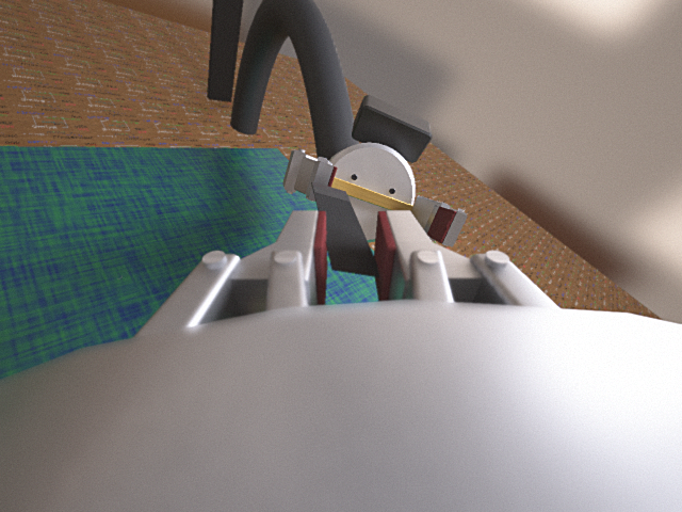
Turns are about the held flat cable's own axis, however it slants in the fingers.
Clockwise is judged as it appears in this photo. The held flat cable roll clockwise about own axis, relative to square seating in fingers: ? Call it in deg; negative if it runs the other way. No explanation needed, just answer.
21.4

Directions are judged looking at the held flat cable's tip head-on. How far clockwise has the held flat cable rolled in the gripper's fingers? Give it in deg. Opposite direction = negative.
-21.4

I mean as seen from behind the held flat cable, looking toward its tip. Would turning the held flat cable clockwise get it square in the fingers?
no

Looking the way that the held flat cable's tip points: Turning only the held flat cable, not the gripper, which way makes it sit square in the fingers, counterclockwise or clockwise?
counterclockwise
